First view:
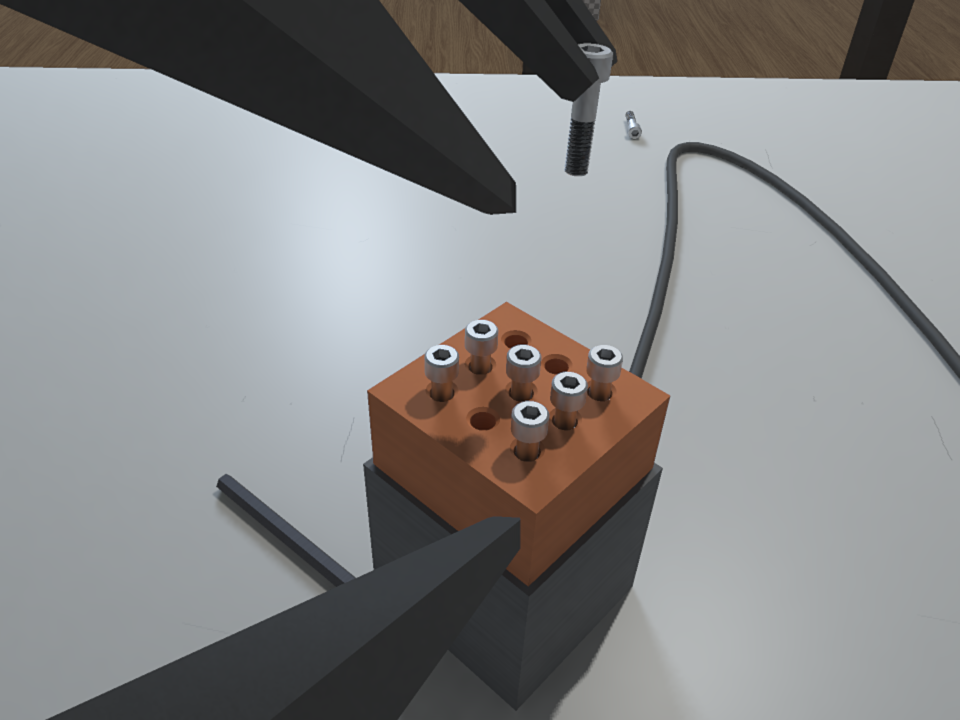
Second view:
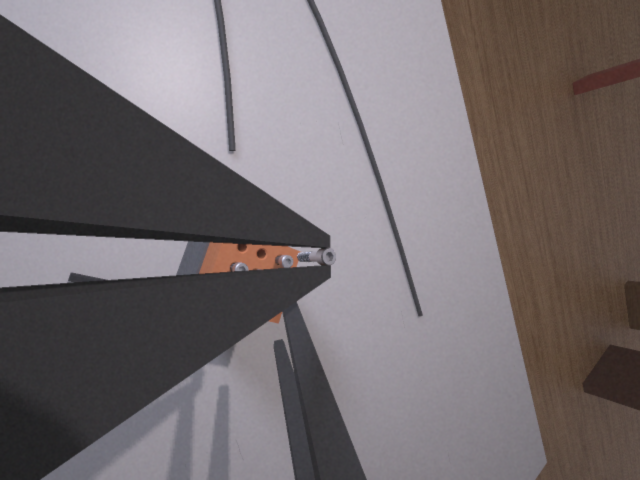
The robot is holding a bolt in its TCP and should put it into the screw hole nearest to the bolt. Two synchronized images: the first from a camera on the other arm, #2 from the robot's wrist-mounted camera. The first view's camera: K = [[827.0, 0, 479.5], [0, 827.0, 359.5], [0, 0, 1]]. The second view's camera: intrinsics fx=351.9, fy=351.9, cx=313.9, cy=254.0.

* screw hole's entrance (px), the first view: [556, 364]
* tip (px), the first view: [576, 171]
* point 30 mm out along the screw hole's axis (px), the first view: [572, 229]
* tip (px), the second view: [301, 257]
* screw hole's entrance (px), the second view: [261, 254]
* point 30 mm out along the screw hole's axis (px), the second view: [291, 258]
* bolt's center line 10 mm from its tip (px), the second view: [315, 256]
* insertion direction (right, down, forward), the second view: [-0.53, -0.06, 0.85]
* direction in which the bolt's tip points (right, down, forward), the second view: [-0.53, 0.01, 0.85]
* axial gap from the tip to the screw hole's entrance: 40.0 mm
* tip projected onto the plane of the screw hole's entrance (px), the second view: [260, 251]
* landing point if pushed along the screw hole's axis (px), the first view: [554, 359]
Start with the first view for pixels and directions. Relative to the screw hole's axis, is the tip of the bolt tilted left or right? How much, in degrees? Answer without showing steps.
1° left
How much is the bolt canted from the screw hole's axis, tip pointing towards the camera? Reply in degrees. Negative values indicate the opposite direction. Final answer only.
4
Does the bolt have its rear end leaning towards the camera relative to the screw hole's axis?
no
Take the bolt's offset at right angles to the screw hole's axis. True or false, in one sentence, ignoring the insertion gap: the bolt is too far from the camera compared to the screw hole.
True, it is too far from the camera.
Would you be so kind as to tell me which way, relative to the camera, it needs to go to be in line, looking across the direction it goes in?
Toward the camera
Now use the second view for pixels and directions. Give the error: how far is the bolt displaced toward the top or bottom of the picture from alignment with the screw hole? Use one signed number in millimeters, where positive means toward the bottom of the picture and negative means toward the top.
-1.0 mm
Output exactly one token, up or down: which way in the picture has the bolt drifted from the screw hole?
up
